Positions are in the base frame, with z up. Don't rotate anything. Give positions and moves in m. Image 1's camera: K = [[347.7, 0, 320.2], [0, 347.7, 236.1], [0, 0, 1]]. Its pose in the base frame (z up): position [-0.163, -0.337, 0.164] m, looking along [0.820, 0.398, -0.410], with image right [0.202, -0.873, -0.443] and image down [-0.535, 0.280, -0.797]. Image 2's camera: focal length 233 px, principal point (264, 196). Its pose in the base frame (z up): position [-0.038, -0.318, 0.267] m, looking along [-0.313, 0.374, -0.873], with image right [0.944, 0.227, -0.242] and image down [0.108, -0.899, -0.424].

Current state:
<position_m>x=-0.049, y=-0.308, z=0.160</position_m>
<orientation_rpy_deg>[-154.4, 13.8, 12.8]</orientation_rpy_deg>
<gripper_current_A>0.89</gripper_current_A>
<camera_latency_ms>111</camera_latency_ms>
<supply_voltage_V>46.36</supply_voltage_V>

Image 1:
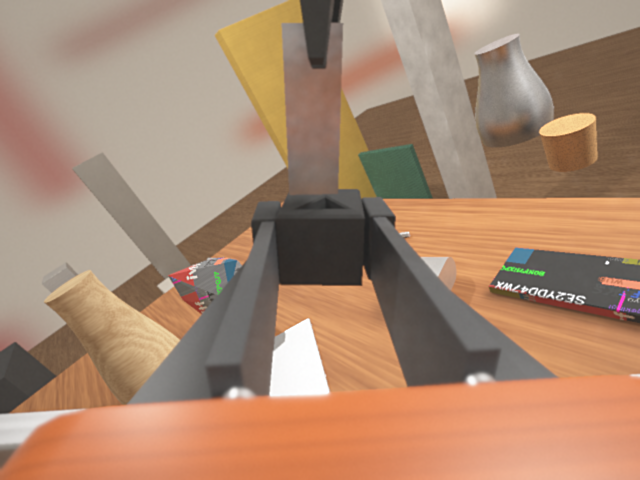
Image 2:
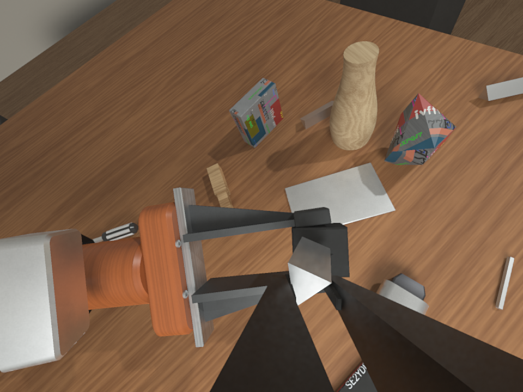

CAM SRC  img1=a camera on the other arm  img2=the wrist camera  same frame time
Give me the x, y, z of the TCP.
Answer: x=-0.049, y=-0.308, z=0.160

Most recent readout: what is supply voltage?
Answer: 46.36 V
